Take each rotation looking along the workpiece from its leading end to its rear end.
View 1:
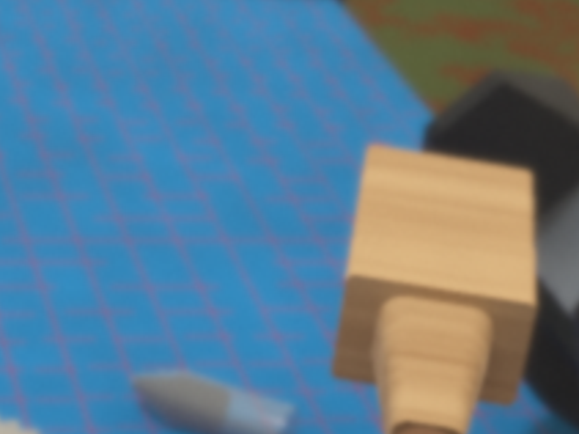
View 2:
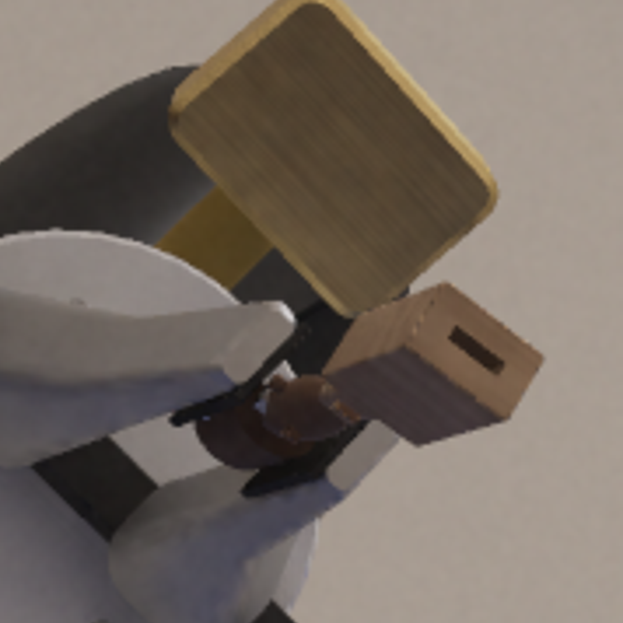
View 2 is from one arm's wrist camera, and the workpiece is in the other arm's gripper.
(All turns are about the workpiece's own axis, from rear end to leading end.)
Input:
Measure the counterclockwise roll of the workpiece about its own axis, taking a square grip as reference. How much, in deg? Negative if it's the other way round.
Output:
11
